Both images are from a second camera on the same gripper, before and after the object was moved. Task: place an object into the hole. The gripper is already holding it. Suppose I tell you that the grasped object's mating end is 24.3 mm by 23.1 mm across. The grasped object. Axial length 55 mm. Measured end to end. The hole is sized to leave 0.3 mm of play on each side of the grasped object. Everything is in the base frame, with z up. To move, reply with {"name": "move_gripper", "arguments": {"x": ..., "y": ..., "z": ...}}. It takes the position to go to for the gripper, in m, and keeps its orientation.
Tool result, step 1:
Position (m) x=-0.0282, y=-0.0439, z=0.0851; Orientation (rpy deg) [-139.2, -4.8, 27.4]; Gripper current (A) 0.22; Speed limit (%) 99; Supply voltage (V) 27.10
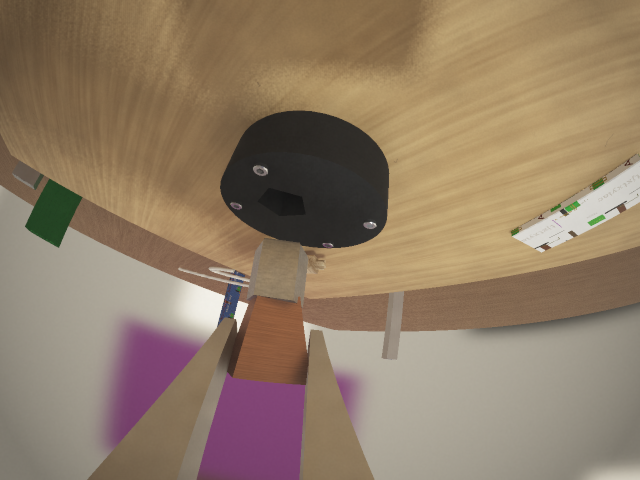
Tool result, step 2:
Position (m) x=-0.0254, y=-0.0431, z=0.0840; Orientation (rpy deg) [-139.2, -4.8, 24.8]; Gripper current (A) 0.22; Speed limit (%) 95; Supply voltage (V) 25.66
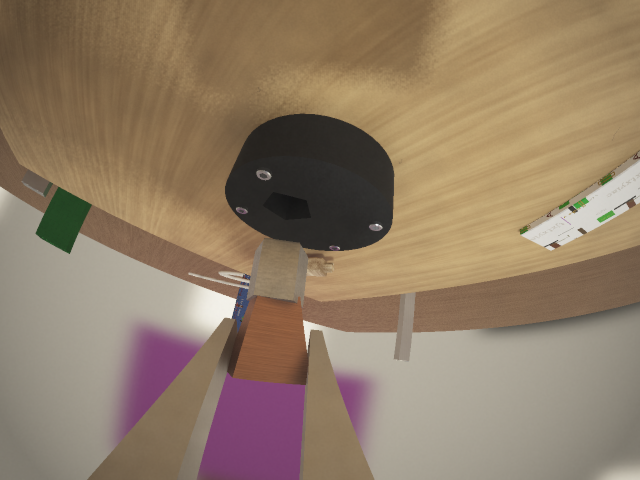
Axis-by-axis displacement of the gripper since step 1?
x=0.0028, y=0.0008, z=-0.0011
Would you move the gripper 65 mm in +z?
{"name": "move_gripper", "arguments": {"x": -0.0254, "y": -0.0431, "z": 0.1490}}
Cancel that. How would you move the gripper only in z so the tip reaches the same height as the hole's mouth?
{"name": "move_gripper", "arguments": {"x": -0.0254, "y": -0.0431, "z": 0.0618}}
